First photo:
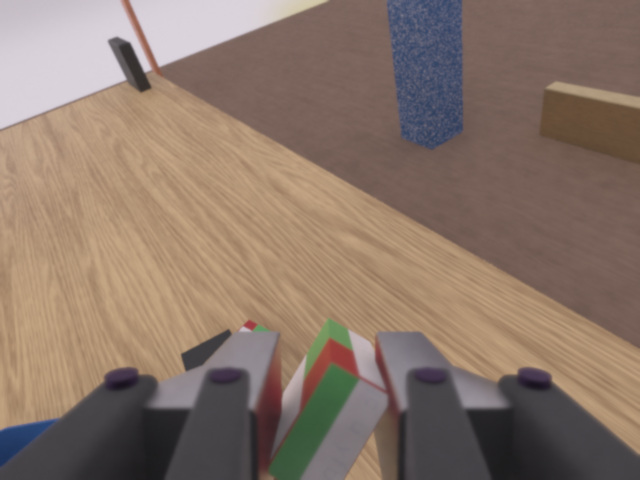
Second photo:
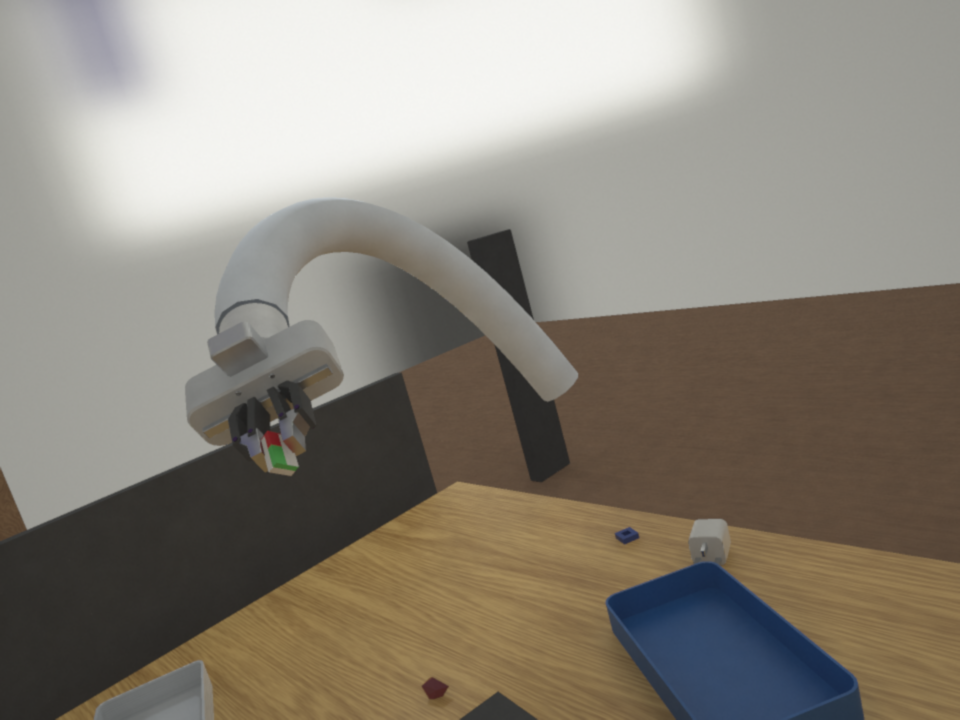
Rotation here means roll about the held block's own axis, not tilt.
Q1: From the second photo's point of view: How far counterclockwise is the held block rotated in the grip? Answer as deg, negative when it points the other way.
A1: 31
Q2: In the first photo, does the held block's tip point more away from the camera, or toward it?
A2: away
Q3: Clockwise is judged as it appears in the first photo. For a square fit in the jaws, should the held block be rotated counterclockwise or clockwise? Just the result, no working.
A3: counterclockwise
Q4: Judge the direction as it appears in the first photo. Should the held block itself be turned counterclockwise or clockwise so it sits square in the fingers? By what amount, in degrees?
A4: 31° counterclockwise
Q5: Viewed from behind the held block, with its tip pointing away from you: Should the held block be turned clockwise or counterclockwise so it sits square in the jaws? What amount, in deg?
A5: 31° counterclockwise
